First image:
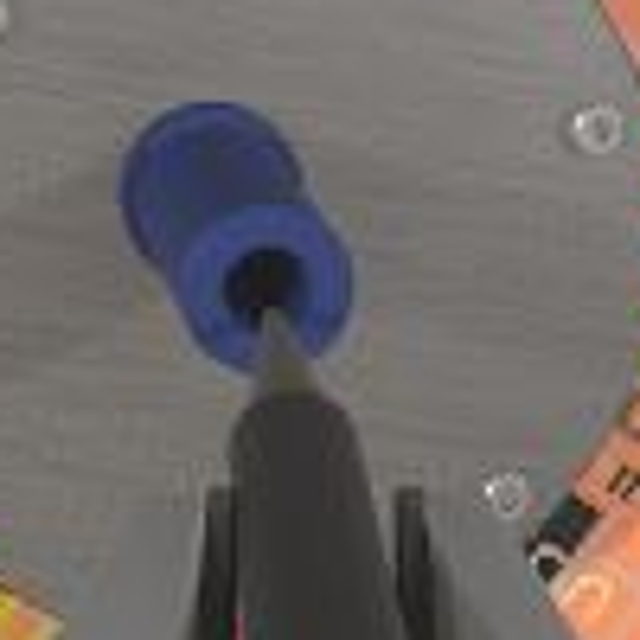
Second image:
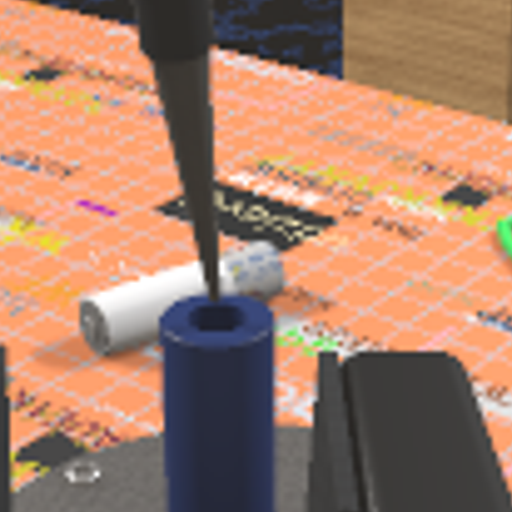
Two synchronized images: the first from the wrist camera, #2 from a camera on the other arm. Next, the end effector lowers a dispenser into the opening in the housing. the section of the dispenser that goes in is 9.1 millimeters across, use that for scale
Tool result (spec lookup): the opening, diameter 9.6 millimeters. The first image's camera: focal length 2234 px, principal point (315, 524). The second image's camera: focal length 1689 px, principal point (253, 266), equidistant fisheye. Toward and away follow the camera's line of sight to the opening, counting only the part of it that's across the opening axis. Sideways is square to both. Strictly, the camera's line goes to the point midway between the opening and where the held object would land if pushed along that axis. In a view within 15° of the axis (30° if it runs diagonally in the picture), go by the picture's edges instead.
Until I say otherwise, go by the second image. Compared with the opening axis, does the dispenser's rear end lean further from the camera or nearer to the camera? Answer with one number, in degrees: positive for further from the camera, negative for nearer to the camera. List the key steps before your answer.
If it were straight, the dispenser would be seen about 63° from end-on
It's seen about 64° from end-on
Its rear end leans 64 - 63 = 1° further from the camera, so its tip points nearer to the camera
So: +1

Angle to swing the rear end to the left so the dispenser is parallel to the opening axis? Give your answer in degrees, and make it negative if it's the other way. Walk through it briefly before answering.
Tip at (215, 299)
30 mm back along its center line: (189, 119)
If it were straight, that would be at (212, 119)
The difference has a component of 23.0 px to the left
At about 6.71 px/mm, that's 23.0 / 6.71 = 3.4 mm
Its rear end leans asin(3.4 / 30) = 7° that way, so its tip points to the right
So: -7
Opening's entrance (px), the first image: (268, 291)
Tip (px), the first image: (273, 317)
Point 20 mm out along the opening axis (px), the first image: (300, 347)
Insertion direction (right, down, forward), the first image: [-0.17, -0.36, 0.92]
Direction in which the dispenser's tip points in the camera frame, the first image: [-0.06, -0.36, 0.93]
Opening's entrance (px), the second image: (217, 317)
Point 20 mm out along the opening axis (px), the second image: (215, 201)
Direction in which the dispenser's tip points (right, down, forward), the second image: [0.12, 0.89, 0.43]
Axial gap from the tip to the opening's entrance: 4.0 mm
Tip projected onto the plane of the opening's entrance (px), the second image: (215, 322)
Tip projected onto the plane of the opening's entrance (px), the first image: (266, 306)
